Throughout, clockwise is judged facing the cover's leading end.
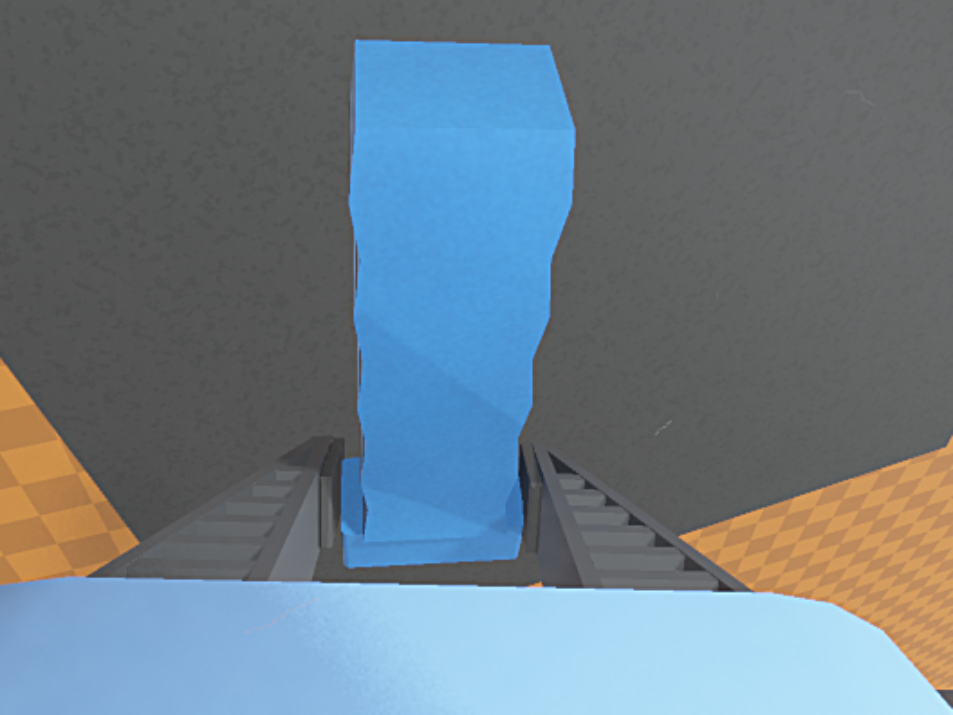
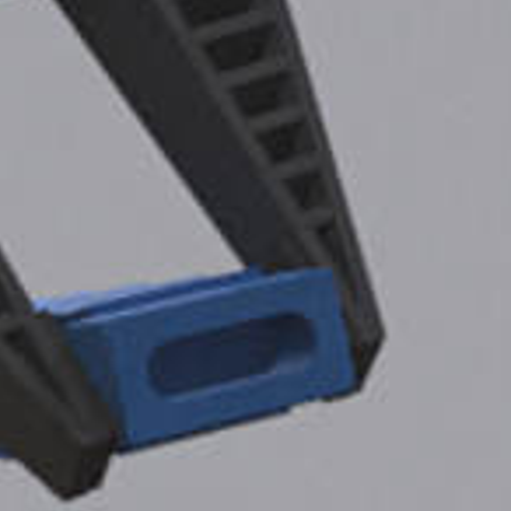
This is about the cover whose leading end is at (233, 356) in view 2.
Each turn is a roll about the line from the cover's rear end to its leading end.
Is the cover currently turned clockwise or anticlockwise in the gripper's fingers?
clockwise
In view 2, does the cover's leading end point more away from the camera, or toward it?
toward
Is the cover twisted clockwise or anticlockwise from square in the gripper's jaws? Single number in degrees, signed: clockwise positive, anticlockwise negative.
5
